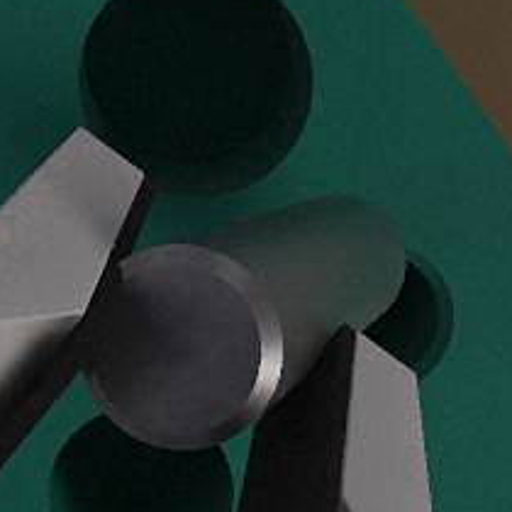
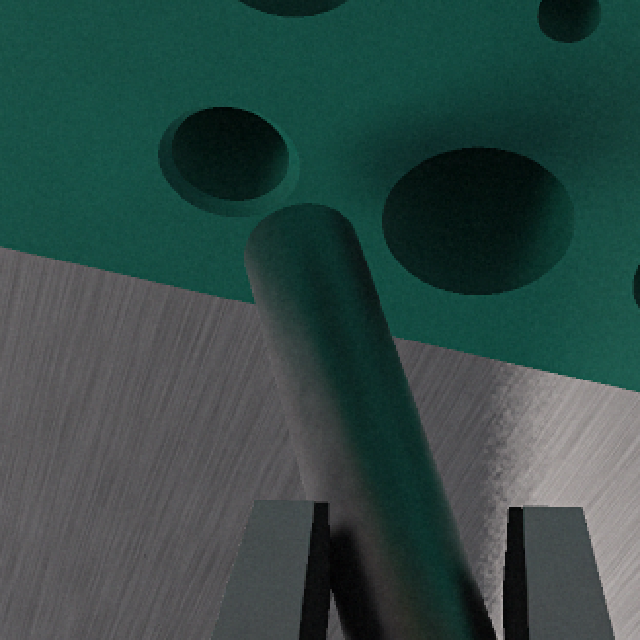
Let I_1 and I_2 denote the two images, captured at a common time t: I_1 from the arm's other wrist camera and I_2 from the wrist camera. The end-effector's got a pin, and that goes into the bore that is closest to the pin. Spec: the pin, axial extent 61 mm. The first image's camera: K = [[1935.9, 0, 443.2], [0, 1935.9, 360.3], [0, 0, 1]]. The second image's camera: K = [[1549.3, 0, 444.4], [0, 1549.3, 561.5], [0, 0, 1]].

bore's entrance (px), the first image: (376, 319)
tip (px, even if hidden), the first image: (340, 261)
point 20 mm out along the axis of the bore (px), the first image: (405, 368)
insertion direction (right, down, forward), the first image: [-0.16, -0.23, 0.96]
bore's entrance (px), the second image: (229, 162)
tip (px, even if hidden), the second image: (299, 245)
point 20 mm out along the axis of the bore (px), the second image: (209, 298)
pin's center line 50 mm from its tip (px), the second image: (413, 616)
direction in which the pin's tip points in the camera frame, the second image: [-0.25, -0.74, 0.63]
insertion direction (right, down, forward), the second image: [0.01, -0.81, 0.59]
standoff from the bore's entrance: 8.9 mm
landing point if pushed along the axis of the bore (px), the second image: (305, 187)
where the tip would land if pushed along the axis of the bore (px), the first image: (329, 244)

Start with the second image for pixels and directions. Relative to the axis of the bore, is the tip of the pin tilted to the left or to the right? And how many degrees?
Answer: left, 14°

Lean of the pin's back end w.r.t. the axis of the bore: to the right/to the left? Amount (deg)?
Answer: right, 14°

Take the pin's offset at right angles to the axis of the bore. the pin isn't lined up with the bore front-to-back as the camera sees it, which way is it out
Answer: back, away from the camera

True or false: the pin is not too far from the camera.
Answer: False

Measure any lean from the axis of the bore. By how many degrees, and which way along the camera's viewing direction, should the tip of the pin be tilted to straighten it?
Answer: 7° toward the camera

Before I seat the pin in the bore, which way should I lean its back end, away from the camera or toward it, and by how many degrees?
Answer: Away from the camera, by 7 degrees.

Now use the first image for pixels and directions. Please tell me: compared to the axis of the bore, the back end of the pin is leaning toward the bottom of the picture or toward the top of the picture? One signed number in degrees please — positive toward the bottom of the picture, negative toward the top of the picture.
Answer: -6
